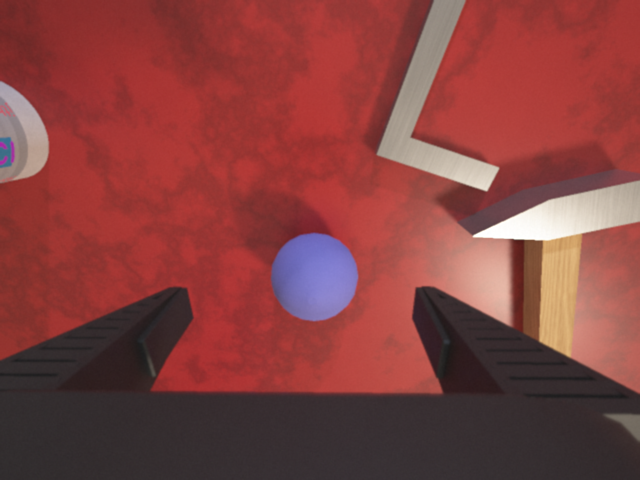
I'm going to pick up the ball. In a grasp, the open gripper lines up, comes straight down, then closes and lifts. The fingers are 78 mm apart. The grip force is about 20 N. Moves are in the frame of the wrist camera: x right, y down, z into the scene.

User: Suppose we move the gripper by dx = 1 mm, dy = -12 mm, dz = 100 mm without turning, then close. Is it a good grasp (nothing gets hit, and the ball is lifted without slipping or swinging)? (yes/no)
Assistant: yes

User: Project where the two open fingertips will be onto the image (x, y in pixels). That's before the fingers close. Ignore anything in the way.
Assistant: (255, 255) and (369, 254)

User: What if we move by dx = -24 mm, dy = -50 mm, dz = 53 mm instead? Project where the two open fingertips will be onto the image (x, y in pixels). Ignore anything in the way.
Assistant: (189, 188) and (335, 186)

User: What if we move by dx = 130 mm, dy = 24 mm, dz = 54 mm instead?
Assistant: (477, 326) and (628, 326)

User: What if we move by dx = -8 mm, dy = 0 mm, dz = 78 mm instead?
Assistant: (232, 276) and (359, 275)

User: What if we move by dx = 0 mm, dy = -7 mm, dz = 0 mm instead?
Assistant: (191, 283) and (413, 283)

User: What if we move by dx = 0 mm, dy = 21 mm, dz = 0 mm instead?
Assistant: (191, 360) and (413, 362)

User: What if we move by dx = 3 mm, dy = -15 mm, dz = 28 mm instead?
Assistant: (224, 256) and (399, 255)

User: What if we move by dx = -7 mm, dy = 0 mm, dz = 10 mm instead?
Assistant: (185, 296) and (387, 296)
